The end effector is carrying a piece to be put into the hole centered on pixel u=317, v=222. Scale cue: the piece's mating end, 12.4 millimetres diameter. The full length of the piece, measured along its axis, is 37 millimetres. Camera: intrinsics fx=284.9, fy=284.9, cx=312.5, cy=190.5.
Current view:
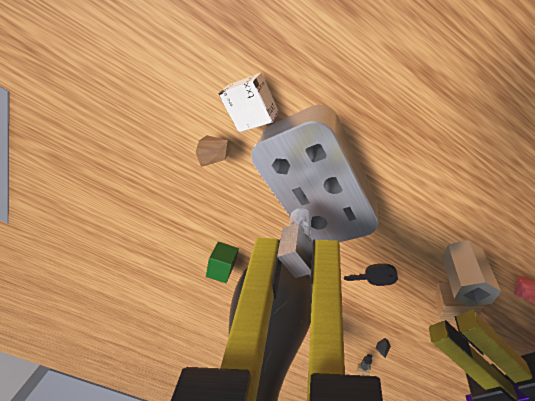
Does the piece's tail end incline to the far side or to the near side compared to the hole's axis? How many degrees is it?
0.8° to the near side
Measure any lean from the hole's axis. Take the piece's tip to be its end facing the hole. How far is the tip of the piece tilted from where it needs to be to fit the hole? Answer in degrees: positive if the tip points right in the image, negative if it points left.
-5.0°
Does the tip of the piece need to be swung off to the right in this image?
Yes.
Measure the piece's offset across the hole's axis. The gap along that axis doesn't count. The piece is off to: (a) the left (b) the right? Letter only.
a
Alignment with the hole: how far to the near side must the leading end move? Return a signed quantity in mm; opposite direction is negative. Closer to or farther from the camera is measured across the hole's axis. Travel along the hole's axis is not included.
-19.4
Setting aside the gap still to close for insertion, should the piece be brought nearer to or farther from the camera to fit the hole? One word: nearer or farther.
farther
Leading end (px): (301, 215)
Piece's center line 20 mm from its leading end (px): (298, 240)
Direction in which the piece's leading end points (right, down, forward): [0.04, -0.60, 0.80]
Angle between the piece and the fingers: 0.0°
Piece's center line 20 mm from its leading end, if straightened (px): (295, 240)
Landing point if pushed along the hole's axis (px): (305, 198)
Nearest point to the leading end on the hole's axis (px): (314, 241)
